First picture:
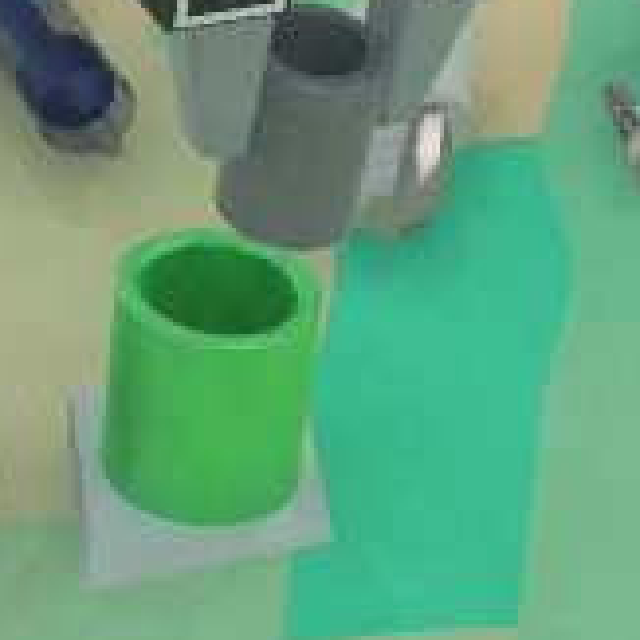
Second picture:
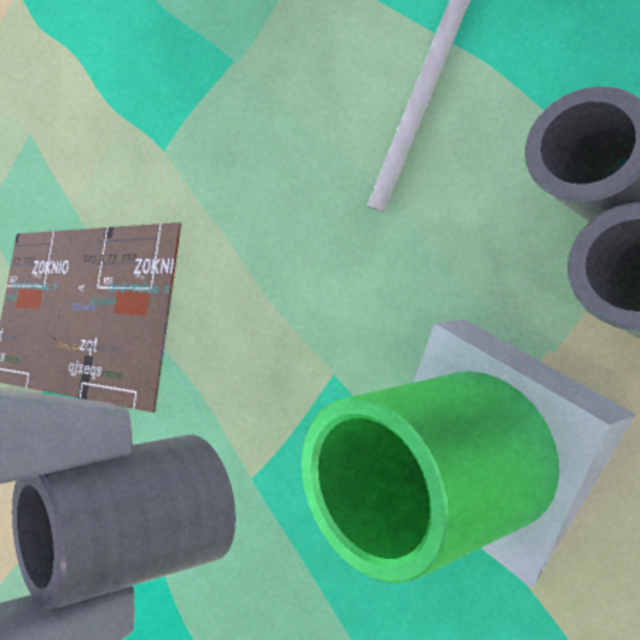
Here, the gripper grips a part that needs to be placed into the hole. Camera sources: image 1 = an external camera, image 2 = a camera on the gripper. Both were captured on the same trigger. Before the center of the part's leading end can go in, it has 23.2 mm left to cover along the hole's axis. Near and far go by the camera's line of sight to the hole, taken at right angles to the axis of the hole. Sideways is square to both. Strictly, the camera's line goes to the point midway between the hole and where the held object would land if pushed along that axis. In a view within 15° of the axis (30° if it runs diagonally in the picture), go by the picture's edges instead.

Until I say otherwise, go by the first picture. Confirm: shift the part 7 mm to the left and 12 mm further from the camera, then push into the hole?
Not yet. Tilt the part's rear end 3.0° to the left and 4.7° further from the camera, pivoting on its leading end. Then make that move, and slide it straight in.

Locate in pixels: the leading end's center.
x=285, y=204

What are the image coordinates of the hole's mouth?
x=219, y=285

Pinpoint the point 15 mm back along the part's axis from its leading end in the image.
x=301, y=118

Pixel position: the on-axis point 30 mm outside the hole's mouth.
x=238, y=107

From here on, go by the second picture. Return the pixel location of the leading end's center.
x=199, y=496

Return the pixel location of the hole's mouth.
x=366, y=488

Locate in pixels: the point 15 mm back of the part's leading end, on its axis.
x=114, y=516

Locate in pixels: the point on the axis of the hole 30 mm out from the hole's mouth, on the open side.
x=225, y=537

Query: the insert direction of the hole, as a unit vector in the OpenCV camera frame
[0.81, -0.01, 0.59]

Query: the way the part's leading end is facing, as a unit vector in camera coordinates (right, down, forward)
[0.86, -0.01, 0.51]

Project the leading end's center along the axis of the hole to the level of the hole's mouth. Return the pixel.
x=301, y=466

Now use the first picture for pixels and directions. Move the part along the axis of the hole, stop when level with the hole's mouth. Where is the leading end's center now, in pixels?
x=269, y=341

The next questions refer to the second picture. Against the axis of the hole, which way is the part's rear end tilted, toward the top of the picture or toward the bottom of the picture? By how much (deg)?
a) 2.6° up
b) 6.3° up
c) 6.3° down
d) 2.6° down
a

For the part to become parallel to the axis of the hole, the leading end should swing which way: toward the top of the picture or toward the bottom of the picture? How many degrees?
2.6° up
